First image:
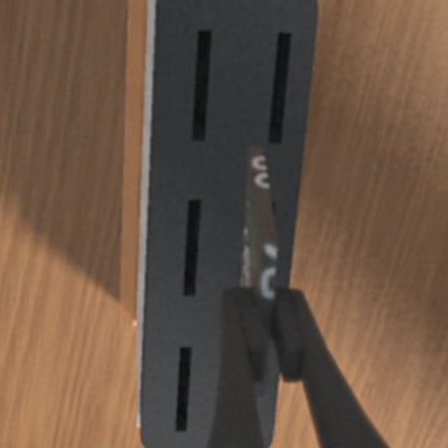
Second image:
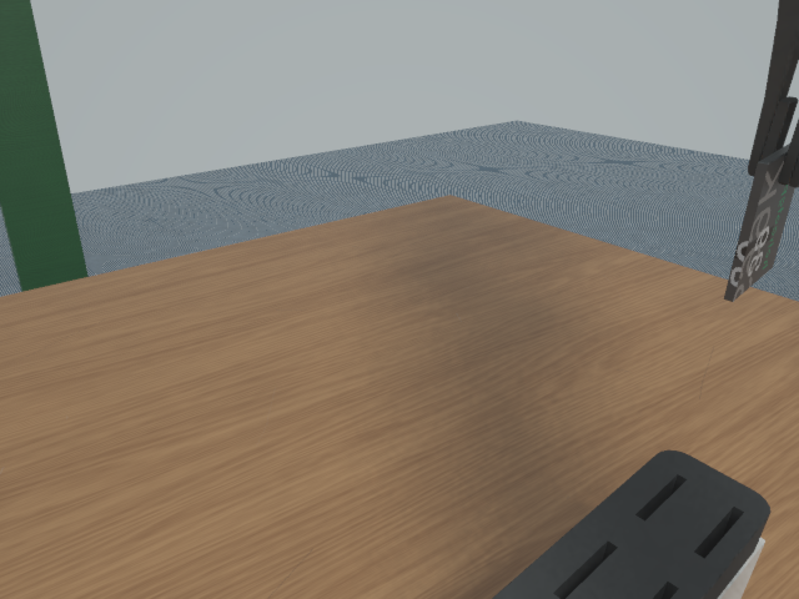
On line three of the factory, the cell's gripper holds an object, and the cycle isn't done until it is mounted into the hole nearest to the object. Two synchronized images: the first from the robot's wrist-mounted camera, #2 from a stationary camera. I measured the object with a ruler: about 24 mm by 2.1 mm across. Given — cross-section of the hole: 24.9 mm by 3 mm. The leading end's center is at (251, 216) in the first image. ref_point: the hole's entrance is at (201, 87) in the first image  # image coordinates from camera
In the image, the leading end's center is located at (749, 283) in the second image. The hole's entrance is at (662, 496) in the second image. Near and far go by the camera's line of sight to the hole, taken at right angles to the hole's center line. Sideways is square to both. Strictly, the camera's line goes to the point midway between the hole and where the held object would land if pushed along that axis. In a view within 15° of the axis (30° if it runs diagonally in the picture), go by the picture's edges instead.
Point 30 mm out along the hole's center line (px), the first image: (210, 132)
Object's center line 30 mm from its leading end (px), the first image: (263, 316)
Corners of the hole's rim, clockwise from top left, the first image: (197, 29), (211, 30), (204, 141), (191, 141)
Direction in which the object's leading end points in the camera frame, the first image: [0.04, -0.49, 0.87]
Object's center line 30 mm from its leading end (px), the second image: (782, 158)
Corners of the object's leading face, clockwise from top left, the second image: (723, 299), (763, 265), (772, 267), (732, 302)
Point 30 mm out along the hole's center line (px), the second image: (689, 411)
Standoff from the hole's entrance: 69.9 mm
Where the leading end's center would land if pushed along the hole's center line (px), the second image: (675, 504)
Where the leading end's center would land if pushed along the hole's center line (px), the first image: (219, 87)
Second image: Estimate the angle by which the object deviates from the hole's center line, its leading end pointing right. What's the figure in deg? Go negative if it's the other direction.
3
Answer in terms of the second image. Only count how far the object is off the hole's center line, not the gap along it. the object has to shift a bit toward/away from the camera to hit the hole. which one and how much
away, 1.1 mm
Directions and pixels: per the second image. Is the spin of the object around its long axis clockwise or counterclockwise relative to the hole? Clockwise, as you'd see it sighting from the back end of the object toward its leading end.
Counterclockwise
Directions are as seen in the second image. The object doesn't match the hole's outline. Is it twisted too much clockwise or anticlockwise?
anticlockwise
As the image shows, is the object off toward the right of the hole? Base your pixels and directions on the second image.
Yes
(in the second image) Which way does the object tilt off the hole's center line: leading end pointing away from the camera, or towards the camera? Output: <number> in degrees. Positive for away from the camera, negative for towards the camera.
2
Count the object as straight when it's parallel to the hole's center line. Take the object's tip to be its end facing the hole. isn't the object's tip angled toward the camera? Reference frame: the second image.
no
